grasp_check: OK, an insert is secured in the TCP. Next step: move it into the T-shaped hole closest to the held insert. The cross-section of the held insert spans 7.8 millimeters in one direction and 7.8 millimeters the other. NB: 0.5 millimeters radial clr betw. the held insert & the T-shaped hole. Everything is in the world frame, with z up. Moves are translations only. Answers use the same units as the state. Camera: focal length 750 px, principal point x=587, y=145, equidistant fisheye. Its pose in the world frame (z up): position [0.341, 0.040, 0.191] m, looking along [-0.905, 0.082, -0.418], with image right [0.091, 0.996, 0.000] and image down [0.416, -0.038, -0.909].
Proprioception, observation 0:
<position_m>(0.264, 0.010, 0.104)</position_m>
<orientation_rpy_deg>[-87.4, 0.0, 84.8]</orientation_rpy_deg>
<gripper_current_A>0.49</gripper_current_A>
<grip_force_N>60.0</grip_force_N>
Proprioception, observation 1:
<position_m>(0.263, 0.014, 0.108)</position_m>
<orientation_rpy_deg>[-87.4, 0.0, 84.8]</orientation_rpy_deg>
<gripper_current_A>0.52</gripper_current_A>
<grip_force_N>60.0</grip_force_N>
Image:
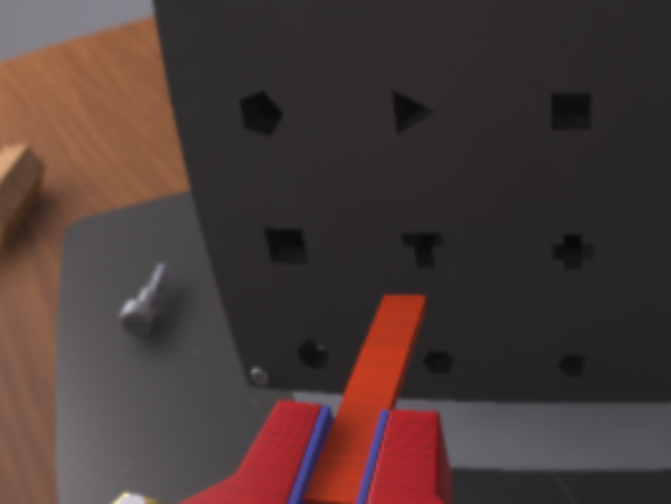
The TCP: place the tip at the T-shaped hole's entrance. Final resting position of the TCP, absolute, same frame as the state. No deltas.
(0.241, 0.015, 0.108)
